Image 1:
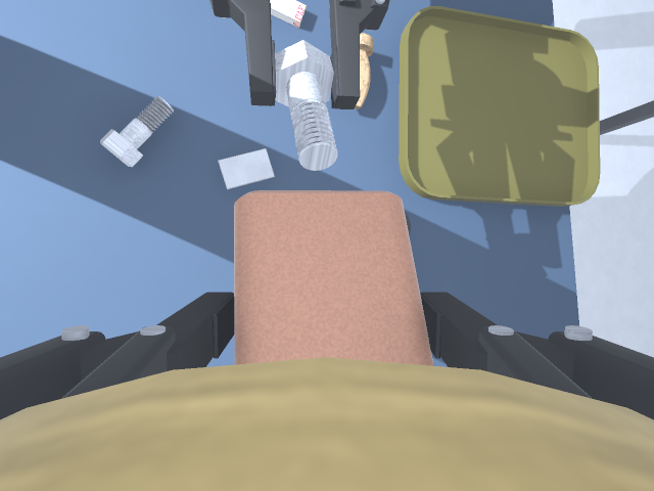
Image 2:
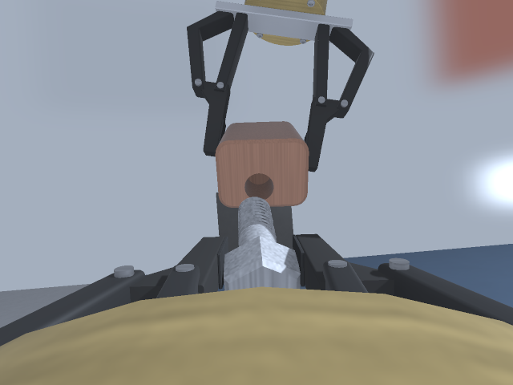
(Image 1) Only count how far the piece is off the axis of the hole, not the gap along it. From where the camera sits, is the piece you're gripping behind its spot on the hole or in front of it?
Behind
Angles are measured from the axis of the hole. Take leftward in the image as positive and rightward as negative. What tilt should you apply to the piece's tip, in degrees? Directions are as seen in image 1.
4°
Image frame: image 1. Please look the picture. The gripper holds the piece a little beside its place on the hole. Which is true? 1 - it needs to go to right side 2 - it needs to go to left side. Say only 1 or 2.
2
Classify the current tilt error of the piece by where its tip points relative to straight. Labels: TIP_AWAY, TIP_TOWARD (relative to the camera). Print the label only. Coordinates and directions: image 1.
TIP_TOWARD
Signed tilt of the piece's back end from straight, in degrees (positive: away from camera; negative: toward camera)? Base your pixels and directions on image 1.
+6°
